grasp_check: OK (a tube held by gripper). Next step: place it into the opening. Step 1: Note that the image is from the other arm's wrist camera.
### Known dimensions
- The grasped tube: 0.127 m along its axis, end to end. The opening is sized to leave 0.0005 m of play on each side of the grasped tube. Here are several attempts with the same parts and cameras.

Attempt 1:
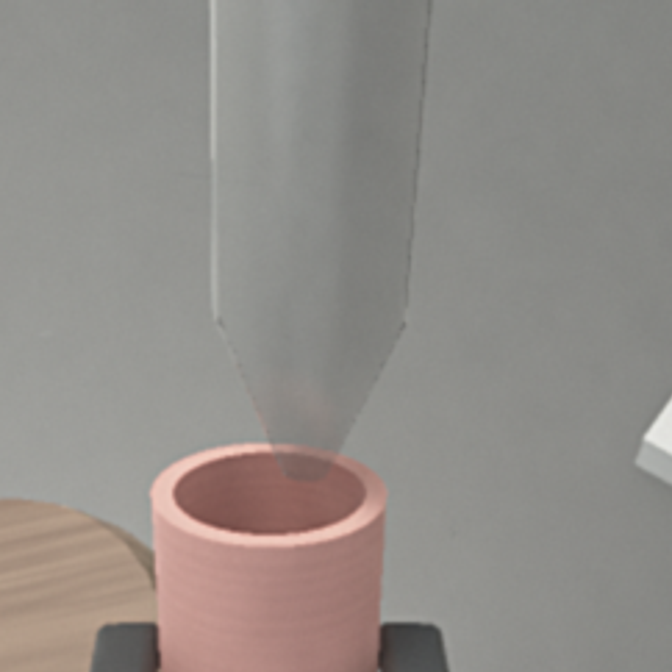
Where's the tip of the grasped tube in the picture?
(304, 471)
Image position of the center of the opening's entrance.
(269, 491)
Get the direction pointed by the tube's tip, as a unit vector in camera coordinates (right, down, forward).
[-0.02, 0.81, 0.58]
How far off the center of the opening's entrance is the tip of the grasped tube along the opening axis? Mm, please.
0.3 mm

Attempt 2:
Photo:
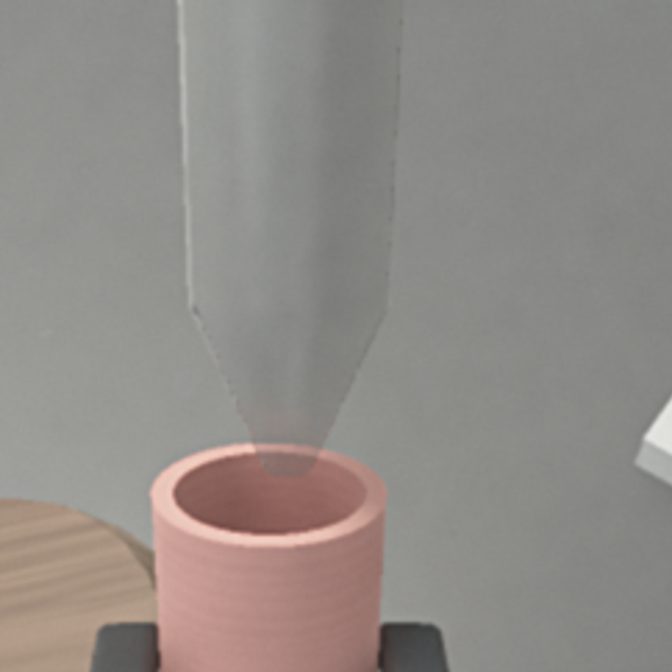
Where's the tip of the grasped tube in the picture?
(287, 467)
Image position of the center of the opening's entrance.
(269, 491)
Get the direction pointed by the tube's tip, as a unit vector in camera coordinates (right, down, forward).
[0.00, 0.84, 0.55]
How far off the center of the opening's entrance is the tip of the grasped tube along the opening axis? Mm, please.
2.7 mm
